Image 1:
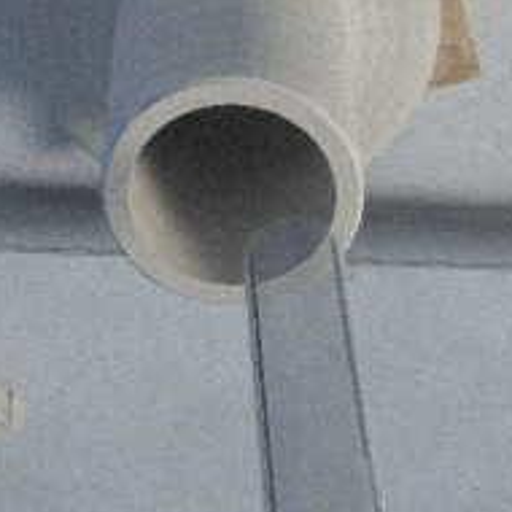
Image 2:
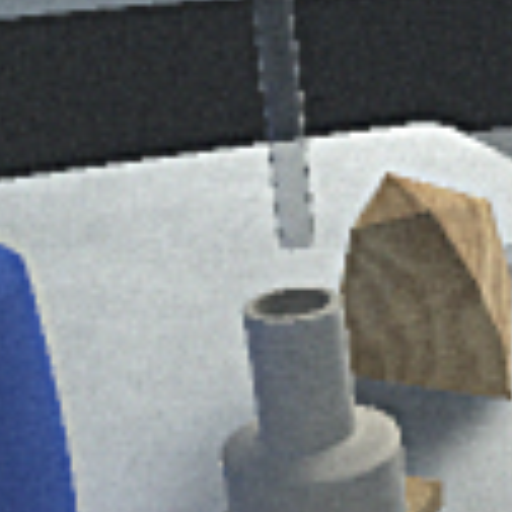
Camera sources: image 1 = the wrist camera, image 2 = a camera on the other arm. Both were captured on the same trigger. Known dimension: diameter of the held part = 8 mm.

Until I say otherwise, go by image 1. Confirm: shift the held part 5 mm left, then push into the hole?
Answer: No. Tilt the held part's tail end 2 deg left, pivoting on its leading end. Then make that move, and slide it straight in.
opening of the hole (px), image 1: [233, 197]
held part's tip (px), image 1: [293, 259]
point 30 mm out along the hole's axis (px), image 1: [234, 403]
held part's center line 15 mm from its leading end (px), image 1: [306, 366]
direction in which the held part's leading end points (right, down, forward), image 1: [-0.17, -0.59, 0.79]
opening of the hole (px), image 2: [291, 302]
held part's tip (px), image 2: [296, 244]
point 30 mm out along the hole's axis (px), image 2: [273, 170]
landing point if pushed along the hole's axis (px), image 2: [303, 294]
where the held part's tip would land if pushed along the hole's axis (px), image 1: [289, 186]
